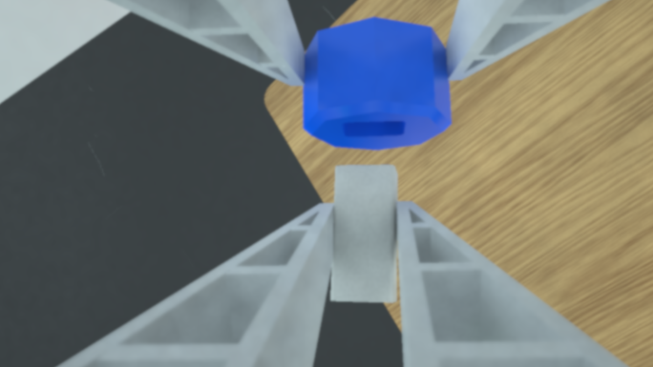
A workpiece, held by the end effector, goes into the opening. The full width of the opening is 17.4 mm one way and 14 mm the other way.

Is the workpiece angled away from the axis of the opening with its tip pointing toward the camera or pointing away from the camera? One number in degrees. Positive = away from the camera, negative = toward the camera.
1
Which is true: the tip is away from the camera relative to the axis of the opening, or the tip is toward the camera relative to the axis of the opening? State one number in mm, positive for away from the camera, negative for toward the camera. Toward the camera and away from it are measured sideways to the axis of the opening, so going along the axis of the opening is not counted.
2.0
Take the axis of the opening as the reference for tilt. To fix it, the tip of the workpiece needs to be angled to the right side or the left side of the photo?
It needs to be angled to the left side.
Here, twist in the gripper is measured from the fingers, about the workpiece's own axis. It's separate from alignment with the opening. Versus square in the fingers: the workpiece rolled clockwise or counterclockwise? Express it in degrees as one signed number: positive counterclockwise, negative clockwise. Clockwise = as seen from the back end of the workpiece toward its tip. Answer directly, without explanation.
5
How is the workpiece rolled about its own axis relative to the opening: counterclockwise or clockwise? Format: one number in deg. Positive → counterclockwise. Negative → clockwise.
6
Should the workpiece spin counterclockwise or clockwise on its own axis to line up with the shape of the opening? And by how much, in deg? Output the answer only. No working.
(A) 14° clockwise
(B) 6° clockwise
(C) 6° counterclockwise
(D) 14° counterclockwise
B
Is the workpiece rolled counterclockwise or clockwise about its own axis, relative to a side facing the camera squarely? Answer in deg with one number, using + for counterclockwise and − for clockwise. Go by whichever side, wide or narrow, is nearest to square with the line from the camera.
8
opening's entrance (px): [373, 129]
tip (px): [367, 170]
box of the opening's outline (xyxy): [341, 120, 406, 137]
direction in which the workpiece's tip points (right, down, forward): [0.03, -0.98, 0.20]
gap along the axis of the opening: 11.4 mm
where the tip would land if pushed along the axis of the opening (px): [366, 131]
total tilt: 3°
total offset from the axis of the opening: 2.9 mm
